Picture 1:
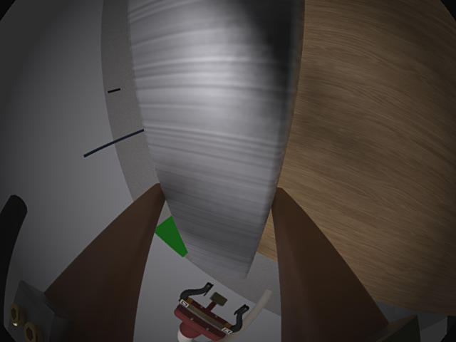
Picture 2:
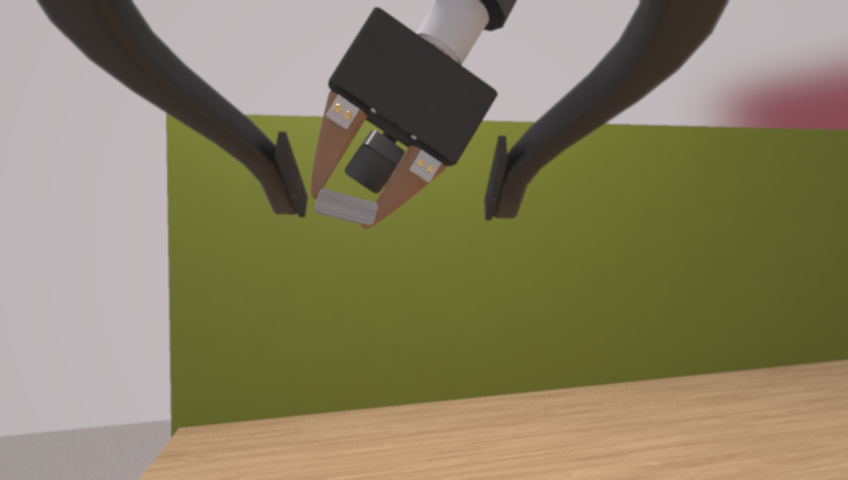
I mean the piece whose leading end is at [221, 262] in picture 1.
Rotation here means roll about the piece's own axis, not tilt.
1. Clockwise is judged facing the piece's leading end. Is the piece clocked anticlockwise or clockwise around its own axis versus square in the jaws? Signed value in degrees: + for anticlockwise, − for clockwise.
17
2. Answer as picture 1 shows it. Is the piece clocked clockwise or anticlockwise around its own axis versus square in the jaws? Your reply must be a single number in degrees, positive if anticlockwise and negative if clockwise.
-17
